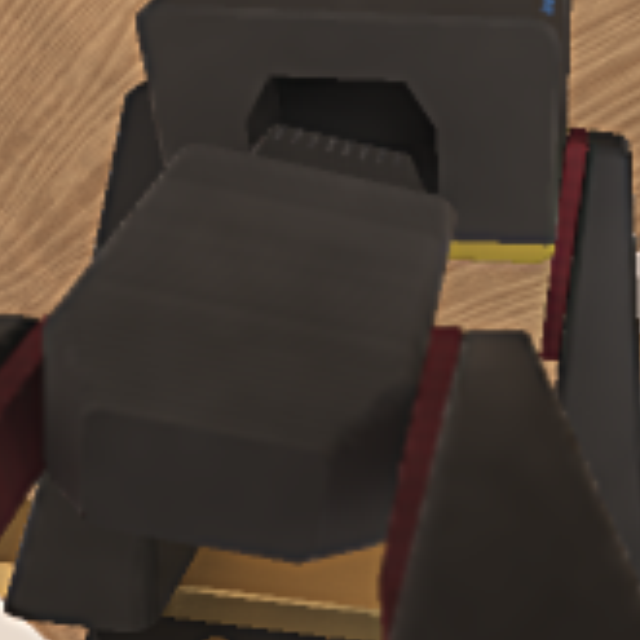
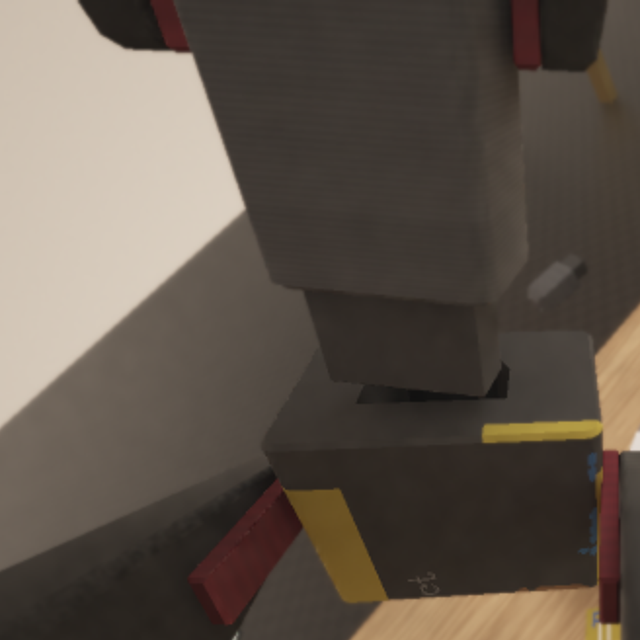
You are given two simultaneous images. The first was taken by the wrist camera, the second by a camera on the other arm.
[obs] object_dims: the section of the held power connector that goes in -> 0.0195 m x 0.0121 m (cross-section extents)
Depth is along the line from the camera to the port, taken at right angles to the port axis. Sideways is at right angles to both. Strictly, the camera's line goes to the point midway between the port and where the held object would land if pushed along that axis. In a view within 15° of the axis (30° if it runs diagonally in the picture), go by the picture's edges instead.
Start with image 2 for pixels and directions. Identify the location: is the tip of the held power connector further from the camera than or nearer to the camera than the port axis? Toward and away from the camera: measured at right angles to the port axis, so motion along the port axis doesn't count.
Nearer
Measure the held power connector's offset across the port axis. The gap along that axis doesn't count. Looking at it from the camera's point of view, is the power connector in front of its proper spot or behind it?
front
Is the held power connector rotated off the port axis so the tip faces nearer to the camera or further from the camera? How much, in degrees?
Nearer, 2°
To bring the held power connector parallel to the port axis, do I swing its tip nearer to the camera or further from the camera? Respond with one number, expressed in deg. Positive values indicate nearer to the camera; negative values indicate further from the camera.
-2
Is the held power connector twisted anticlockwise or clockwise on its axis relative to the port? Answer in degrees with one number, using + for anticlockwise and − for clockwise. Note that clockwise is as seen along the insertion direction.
-12
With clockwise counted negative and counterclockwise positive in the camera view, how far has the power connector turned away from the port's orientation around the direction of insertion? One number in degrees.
-12°
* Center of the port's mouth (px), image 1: (341, 136)
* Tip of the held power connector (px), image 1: (335, 192)
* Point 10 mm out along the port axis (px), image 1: (320, 179)
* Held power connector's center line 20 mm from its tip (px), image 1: (293, 286)
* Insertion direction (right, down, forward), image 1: [0.06, -0.58, 0.81]
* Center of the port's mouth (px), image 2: (438, 375)
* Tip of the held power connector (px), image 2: (426, 366)
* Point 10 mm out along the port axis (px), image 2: (423, 309)
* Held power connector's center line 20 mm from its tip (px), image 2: (395, 201)
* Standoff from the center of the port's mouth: 4 mm
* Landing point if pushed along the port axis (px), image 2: (432, 393)
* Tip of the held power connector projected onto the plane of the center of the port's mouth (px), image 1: (344, 174)
